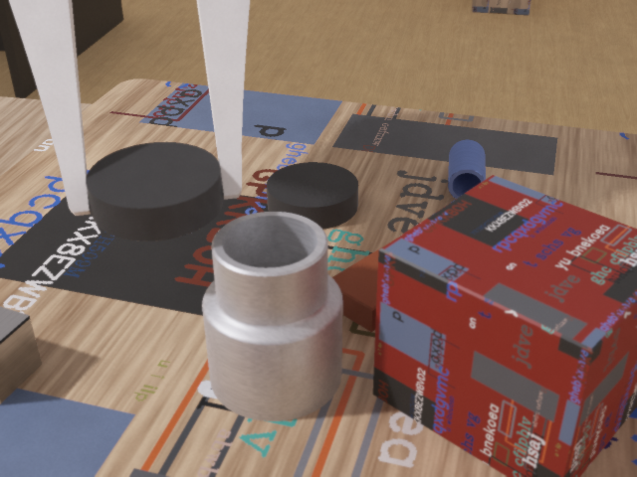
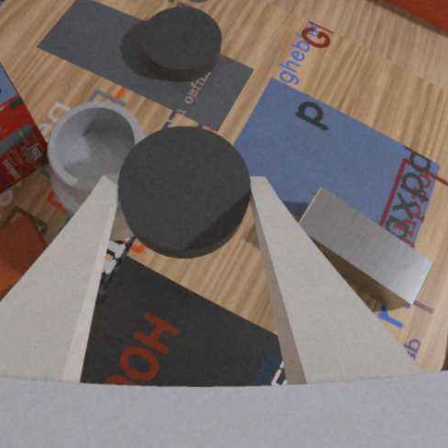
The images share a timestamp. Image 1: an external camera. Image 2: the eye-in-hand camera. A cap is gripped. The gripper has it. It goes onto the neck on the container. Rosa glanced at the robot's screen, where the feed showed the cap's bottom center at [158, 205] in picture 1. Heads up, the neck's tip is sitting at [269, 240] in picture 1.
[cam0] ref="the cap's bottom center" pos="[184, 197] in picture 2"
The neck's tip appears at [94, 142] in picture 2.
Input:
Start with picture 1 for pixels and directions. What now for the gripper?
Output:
Move the cap 32.3 mm right and 19.6 mm to the near side. Then guide it straight on.
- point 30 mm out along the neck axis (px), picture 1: [265, 149]
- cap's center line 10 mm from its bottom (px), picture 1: [154, 176]
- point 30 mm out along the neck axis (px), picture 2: [77, 98]
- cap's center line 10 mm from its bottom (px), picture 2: [184, 186]
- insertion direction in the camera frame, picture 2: [-0.03, 0.33, 0.94]
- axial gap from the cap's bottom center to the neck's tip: 3.9 mm
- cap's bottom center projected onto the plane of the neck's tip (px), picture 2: [183, 201]
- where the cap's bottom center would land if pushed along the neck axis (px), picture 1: [159, 215]
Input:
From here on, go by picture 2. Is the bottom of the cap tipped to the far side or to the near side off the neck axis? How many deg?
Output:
near side, 1°
